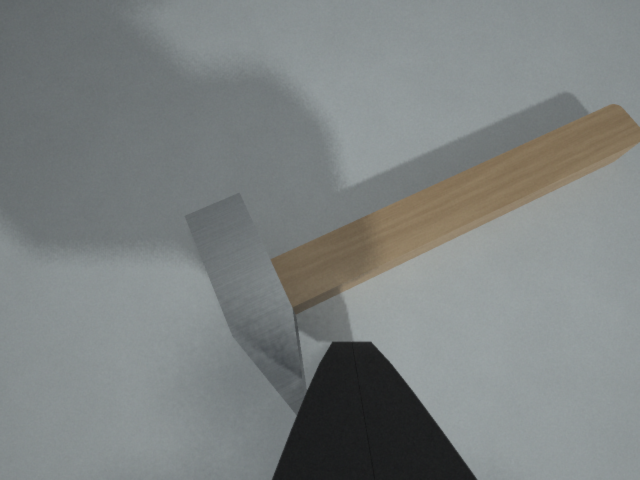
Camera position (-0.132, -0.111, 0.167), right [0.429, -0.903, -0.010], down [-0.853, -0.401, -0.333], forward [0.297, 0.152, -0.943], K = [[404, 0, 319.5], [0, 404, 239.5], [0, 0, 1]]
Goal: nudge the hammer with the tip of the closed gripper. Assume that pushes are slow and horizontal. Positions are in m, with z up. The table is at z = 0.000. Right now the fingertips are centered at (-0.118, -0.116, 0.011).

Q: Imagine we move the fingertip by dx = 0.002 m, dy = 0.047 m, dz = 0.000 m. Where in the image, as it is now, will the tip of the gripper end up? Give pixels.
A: (243, 293)

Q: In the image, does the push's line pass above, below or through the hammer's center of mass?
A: Below it

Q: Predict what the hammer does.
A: It slides, and turns clockwise by about 30° (seen from above).
